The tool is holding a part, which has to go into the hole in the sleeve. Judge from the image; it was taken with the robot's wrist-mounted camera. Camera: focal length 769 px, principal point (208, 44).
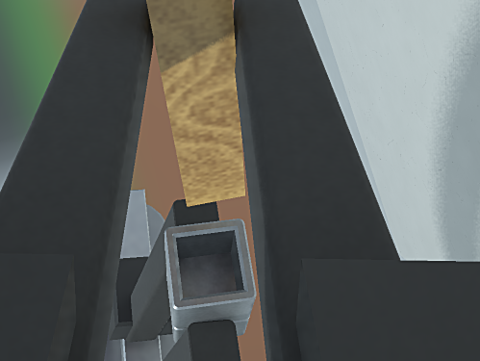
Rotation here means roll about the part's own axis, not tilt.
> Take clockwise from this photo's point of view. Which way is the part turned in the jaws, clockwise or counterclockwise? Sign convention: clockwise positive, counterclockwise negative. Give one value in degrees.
-10.1
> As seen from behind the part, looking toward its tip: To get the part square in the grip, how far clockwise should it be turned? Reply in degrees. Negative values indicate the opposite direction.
10.1
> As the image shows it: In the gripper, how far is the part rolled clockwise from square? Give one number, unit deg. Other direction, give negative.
-10.1
